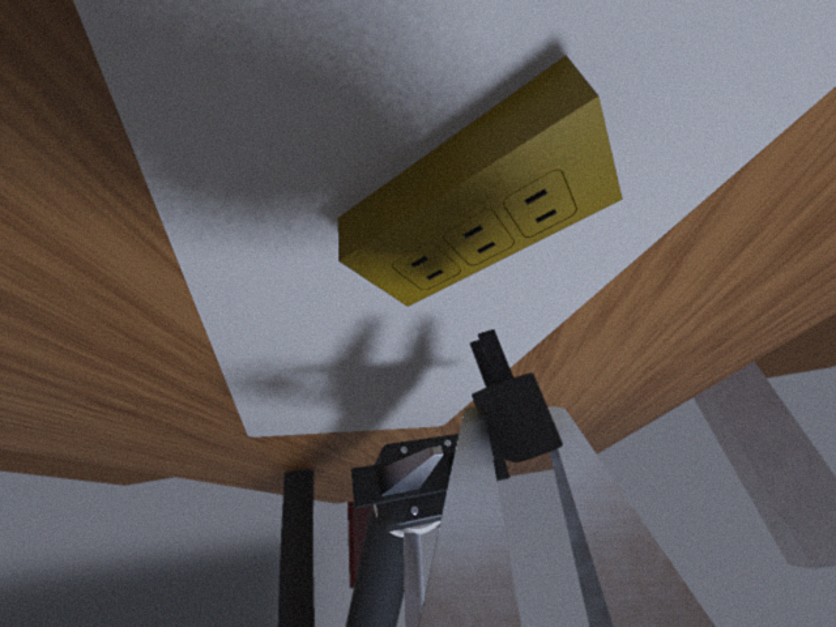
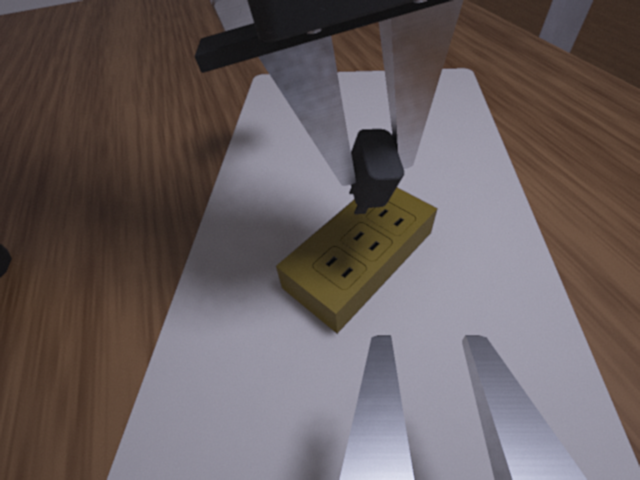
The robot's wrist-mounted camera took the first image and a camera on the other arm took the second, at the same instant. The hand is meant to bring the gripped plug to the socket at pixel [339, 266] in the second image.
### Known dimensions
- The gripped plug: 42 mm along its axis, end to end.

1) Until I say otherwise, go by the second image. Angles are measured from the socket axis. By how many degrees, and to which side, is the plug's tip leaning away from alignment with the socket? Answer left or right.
13.7 degrees, left

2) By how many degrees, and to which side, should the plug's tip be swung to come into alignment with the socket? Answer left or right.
13.7 degrees, right

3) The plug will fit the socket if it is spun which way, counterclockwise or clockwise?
counterclockwise

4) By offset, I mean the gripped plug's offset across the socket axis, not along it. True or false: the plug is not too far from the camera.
False

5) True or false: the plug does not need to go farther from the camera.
True

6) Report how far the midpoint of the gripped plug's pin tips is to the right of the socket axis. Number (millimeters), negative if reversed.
10.5

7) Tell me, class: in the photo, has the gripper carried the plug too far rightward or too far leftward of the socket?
It has carried it too far rightward.

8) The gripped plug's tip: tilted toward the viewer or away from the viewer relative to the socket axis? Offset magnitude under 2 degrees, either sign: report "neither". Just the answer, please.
Away
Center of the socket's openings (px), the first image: (427, 268)
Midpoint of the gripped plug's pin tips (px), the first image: (481, 335)
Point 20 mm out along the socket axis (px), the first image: (434, 304)
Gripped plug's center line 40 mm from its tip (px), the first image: (523, 446)
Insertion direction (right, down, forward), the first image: [-0.13, -0.84, 0.53]
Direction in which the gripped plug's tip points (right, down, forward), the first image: [-0.30, -0.91, 0.29]
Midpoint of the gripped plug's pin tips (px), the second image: (356, 203)
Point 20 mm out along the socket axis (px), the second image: (338, 246)
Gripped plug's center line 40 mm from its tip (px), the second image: (379, 155)
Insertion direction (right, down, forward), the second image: [0.06, 0.64, 0.77]
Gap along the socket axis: 42.1 mm
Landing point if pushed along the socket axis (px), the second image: (356, 250)
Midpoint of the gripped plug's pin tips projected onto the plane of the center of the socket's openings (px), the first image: (458, 250)

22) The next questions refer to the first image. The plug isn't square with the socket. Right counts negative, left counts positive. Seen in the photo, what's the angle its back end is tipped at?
-7.3°

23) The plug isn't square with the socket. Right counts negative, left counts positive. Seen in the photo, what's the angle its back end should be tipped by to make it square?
7.3°
